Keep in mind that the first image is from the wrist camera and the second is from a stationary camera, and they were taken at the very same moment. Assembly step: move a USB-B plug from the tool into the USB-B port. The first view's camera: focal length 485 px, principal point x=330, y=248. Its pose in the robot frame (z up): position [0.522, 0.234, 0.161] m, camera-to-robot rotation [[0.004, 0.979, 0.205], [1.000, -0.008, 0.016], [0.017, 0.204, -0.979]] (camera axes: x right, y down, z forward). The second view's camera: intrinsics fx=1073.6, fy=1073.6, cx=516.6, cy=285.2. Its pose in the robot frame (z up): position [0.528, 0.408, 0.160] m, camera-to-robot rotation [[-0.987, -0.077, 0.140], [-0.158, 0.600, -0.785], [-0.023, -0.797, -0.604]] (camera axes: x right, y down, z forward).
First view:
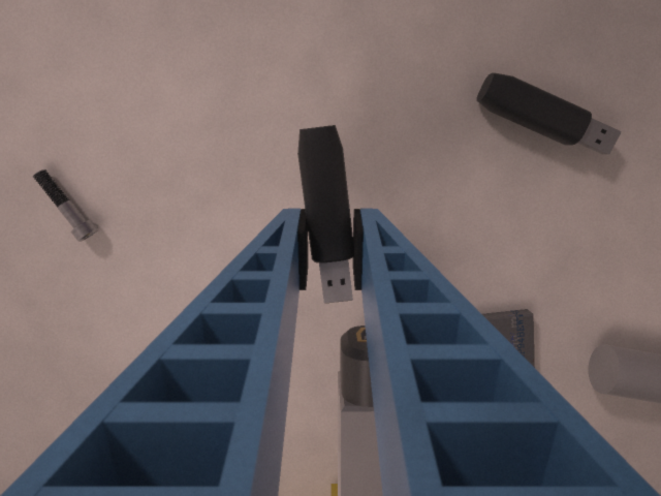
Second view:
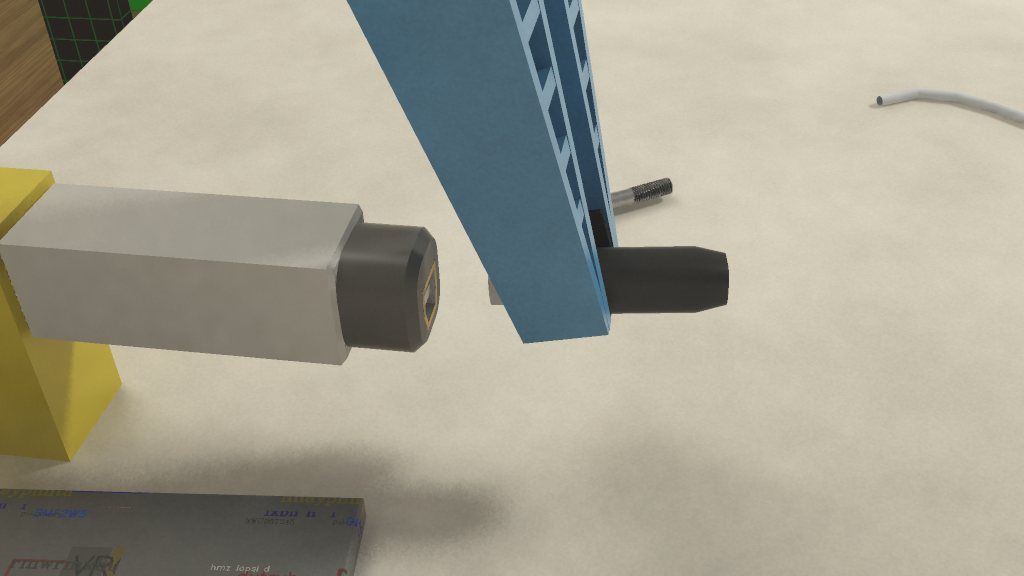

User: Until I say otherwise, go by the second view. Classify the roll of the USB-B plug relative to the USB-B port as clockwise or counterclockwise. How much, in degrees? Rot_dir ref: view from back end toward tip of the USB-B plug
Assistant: clockwise, 1°
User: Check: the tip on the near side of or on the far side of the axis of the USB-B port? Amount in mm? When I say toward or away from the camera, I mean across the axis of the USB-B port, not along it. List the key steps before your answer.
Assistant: The second view: tip at x=490, y=282, USB-B port at x=430, y=297
The first view: tip at x=338, y=297, USB-B port at x=376, y=334
Let g be the gap along the axis, d the offset away from the second view's camera, and s the offset downward in the second view
s ≈ -3.8 mm
In the second view it looks 11.7 mm out along the axis: 0.98 g + 0.22 d = 11.7
In the first view it looks -10.7 mm across the axis (right is positive): -0.85 d + 0.52 s = -10.7
Solving: g = 9.6 mm, d = 10.3 mm
Answer: far side, 10.3 mm
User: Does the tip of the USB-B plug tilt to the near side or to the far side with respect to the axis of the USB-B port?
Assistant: near side
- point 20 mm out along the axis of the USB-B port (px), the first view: x=377, y=264
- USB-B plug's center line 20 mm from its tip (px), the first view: x=330, y=228
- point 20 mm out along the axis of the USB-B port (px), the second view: x=532, y=305
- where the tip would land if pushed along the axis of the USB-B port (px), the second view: x=442, y=278
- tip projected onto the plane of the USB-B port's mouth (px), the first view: x=338, y=330
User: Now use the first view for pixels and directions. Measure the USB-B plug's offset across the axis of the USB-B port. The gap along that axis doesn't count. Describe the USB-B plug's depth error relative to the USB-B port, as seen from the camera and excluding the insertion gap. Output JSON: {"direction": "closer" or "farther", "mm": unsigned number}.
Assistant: {"direction": "farther", "mm": 2.5}
